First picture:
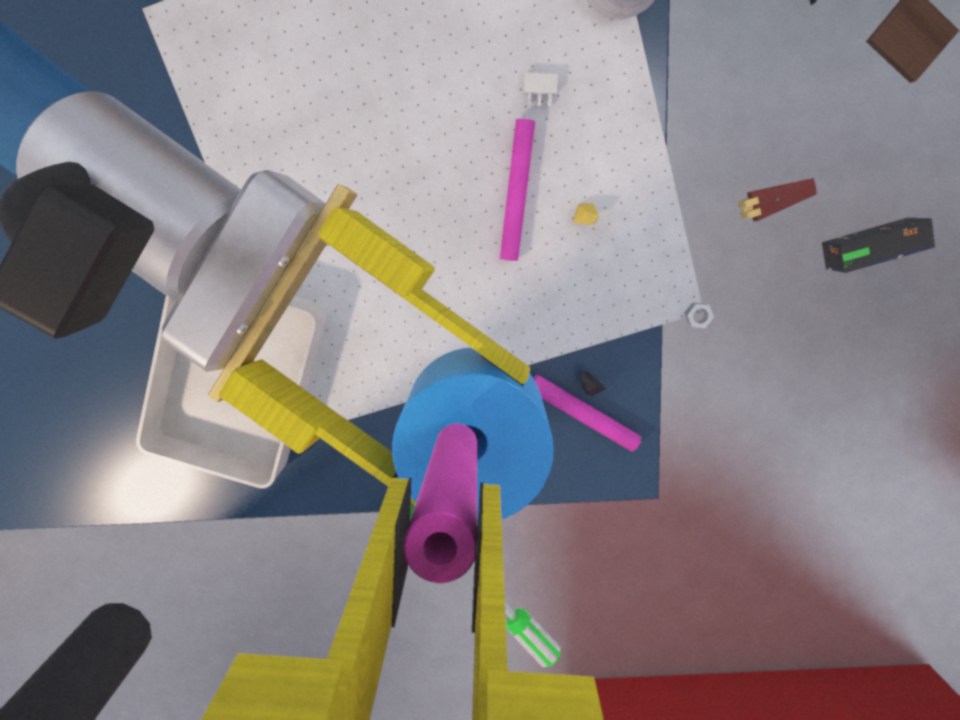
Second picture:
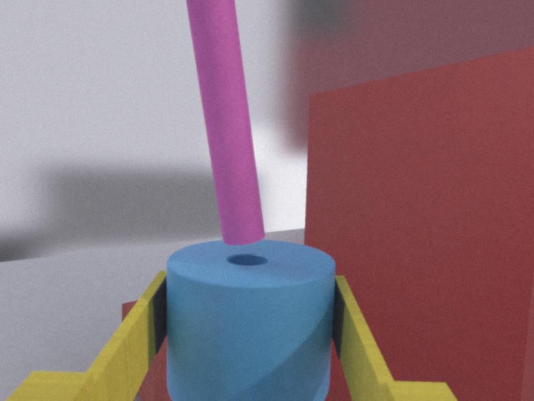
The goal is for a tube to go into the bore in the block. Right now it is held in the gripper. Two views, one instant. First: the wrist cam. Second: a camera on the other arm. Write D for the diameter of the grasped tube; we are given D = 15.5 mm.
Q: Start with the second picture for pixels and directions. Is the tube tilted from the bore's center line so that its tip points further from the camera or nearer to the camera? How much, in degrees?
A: Further, 4°
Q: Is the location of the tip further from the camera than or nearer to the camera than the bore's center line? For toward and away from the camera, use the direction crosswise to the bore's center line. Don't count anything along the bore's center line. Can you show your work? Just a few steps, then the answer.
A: The second picture: tip at (244, 238), bore at (247, 259)
The first picture: tip at (456, 443), bore at (467, 444)
Let g be the gap along the axis, d the offset away from the second picture's camera, and s the offset to the right in the second picture
s ≈ -1.6 mm
In the second picture it looks 7.5 mm out along the axis: 0.96 g + 0.27 d = 7.5
In the first picture it looks -4.2 mm across the axis (right is positive): 0.89 d - 0.45 s = -4.2
Solving: g = 9.4 mm, d = -5.5 mm
So: Nearer
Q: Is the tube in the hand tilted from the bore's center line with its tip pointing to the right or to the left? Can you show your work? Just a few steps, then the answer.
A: Tip at (244, 238)
50 mm back along its center line: (224, 97)
If it were straight, that would be at (247, 98)
The difference has a component of 22.7 px to the left
At about 2.91 px/mm, that's 22.7 / 2.91 = 7.8 mm
Its tail end leans asin(7.8 / 50) = 9° that way, so its tip points to the right
So: Right
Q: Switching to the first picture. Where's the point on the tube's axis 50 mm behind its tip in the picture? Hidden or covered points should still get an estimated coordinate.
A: (451, 477)
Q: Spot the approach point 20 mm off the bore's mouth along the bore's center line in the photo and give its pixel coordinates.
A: (465, 464)
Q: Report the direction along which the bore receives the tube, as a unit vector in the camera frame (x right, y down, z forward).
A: [0.01, -0.24, 0.97]
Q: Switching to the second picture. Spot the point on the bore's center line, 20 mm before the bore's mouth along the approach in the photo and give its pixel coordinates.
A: (249, 207)
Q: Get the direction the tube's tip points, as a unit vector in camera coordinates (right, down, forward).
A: [0.12, 0.97, 0.19]
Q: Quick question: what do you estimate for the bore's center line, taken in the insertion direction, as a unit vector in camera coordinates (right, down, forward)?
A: [-0.03, 0.99, 0.11]
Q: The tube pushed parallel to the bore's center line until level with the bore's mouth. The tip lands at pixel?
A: (243, 263)
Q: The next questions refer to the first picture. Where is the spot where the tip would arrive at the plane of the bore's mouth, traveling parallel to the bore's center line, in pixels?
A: (457, 434)
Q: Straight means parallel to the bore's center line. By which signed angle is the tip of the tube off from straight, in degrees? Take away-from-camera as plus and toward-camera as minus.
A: +10°
